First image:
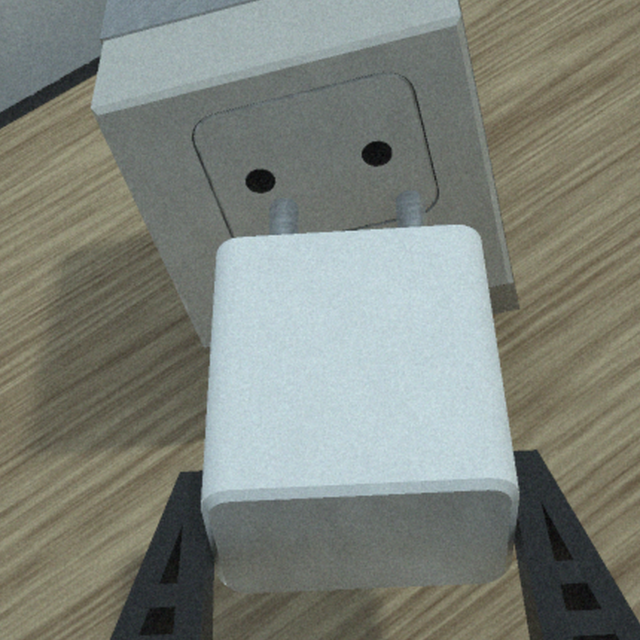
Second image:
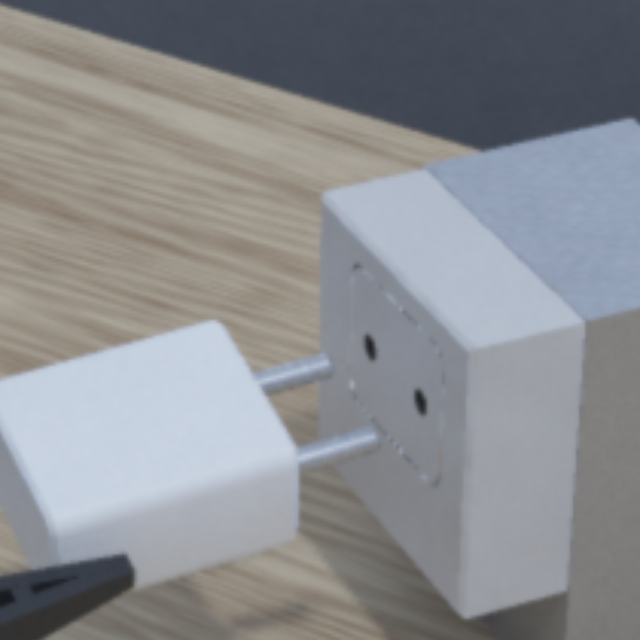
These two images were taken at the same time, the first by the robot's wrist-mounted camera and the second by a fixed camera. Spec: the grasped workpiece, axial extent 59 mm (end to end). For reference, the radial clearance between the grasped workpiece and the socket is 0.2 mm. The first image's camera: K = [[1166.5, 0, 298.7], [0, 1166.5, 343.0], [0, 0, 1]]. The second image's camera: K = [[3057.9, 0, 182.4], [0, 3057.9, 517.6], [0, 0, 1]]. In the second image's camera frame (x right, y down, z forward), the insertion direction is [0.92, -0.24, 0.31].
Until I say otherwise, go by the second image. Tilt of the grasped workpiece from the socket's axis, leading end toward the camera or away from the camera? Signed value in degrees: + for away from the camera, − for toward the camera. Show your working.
Leading end at x=352, y=401
50 mm back along its center line: x=70, y=483
If it were straight, that would be at x=72, y=471
The difference has a component of 6.0 px away from the camera
At about 1.76 px/mm, that's 6.0 / 1.76 = 3.4 mm
Its rear end leans asin(3.4 / 50) = 4° that way, so its leading end points toward the camera
Final answer: -4
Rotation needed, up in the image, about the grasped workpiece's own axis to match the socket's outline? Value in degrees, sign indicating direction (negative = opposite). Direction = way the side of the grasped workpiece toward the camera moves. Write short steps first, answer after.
Across its leading end, its midline runs from x=324, y=357 to x=381, y=447
Matched to the socket, that would run from x=324, y=367 to x=381, y=436
So it's rolled about 11° down in the image
Final answer: 11
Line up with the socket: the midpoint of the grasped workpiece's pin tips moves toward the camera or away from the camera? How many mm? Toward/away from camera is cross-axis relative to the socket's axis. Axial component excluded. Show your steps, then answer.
The second image: leading end at x=352, y=401, socket at x=395, y=374
The first image: leading end at x=346, y=202, socket at x=318, y=167
Let g be the gap along the axis, d the offset away from the second image's camera, and s the offset downward in the second image
s ≈ 2.6 mm
In the second image it looks 7.9 mm out along the axis: 0.92 g + 0.39 d = 7.9
In the first image it looks 4.0 mm across the axis (right is positive): -0.67 d + 0.74 s = 4.0
Solving: g = 9.9 mm, d = -3.1 mm
Final answer: Away, 3.1 mm
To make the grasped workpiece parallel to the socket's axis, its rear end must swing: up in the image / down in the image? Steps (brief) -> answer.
Leading end at x=352, y=401
50 mm back along its center line: x=70, y=483
If it were straight, that would be at x=72, y=471
The difference has a component of 11.8 px down in the image
At about 6.18 px/mm, that's 11.8 / 6.18 = 1.9 mm
Its rear end leans asin(1.9 / 50) = 2° that way, so its leading end points up in the image
Final answer: Up
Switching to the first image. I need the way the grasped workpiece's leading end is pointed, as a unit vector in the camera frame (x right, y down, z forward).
[0.00, -0.76, 0.65]
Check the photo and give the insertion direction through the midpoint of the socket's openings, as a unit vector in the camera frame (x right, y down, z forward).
[-0.02, -0.70, 0.71]
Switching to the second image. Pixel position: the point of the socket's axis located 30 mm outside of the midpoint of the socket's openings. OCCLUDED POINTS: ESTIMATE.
x=232, y=414
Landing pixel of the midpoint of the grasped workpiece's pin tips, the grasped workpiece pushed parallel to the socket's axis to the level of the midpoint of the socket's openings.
x=405, y=388
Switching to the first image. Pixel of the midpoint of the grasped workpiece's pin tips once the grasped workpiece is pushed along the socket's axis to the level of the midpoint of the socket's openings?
x=343, y=163
